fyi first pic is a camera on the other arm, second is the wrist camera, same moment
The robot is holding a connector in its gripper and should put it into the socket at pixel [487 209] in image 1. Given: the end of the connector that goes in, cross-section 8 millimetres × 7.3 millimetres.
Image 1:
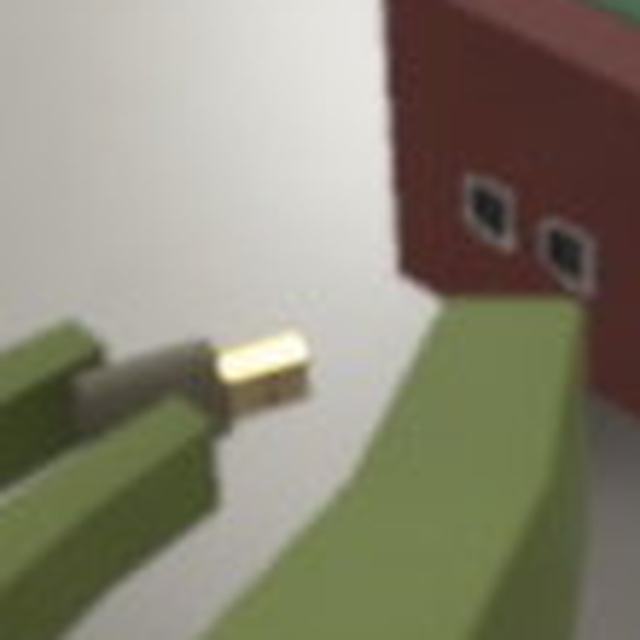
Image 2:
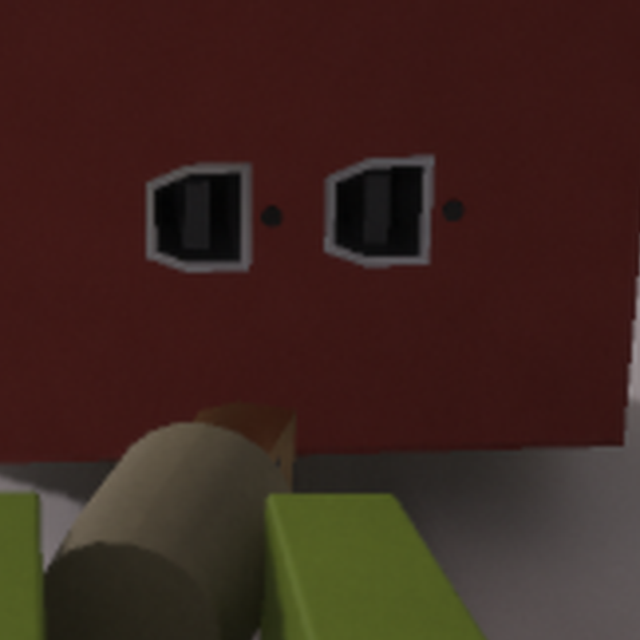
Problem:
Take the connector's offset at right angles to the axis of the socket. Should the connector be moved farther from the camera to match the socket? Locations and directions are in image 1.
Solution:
No

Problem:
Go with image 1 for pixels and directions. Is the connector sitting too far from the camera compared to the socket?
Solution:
Yes

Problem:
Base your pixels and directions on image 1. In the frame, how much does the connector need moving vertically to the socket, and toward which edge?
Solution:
5.1 mm, toward the top edge

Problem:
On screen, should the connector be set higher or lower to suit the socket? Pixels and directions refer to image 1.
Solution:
higher

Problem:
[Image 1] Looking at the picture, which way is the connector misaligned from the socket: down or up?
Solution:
Down

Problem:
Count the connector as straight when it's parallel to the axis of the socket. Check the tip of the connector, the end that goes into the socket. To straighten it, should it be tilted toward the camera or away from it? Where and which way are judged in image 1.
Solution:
Away from it

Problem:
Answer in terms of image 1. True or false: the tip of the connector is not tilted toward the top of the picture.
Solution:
True
